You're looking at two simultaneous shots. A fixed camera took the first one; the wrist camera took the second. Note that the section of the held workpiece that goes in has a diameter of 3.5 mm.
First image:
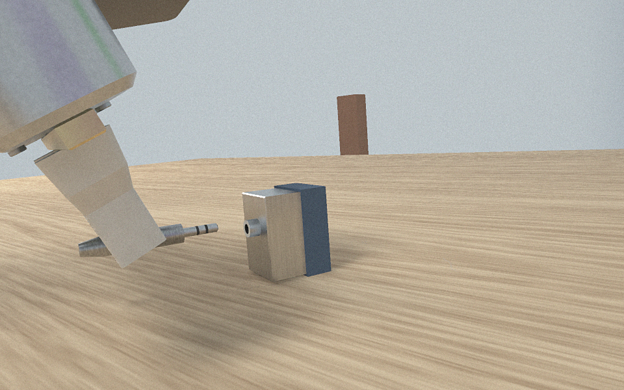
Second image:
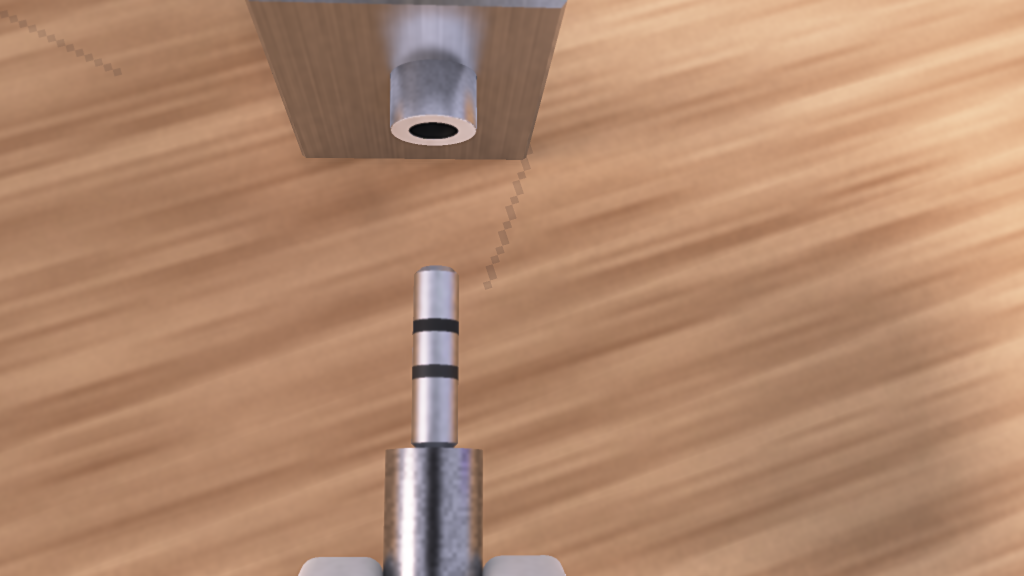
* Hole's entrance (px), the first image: (246, 228)
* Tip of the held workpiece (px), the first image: (217, 227)
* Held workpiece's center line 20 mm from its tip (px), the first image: (165, 235)
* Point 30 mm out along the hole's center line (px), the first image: (172, 241)
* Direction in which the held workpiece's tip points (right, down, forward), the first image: [0.86, -0.13, 0.49]
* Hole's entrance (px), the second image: (433, 130)
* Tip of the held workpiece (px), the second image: (436, 269)
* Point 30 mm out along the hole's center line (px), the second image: (434, 499)
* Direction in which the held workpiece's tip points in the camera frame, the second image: [0.00, -0.98, 0.19]
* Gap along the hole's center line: 12 mm
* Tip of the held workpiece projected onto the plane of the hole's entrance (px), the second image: (436, 118)
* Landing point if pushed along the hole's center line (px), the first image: (246, 222)
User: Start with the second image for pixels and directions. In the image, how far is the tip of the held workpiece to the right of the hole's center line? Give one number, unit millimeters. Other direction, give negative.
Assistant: 0
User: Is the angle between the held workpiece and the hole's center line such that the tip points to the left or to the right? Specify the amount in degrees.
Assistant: 1 degree right
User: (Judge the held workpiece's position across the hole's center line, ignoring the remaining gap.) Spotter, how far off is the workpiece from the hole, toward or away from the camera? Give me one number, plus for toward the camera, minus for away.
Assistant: +3 mm
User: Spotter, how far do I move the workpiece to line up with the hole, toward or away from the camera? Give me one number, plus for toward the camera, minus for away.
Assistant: -3 mm
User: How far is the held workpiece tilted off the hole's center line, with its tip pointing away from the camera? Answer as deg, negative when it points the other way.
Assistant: 0
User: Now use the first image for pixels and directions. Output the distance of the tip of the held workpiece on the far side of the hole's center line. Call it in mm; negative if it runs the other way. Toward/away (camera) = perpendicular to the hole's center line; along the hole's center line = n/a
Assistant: -1
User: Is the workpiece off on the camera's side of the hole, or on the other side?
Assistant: the camera's side
